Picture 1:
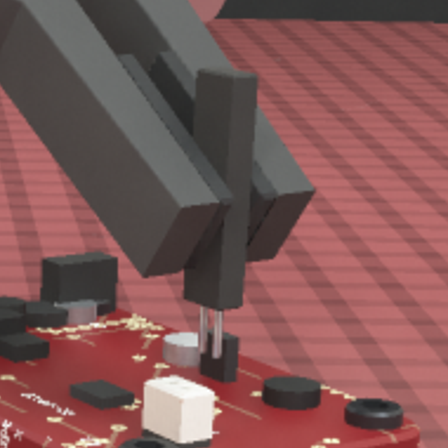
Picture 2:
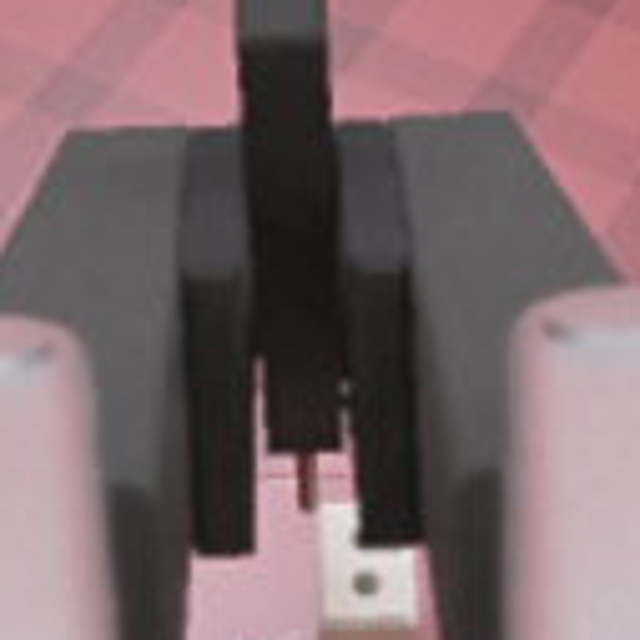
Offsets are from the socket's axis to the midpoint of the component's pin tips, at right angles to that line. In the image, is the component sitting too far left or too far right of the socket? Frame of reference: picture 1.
Right

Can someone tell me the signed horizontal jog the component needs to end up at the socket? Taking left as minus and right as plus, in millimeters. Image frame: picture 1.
-3.1 mm

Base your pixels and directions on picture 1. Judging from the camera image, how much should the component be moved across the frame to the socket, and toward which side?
3.1 mm toward the left
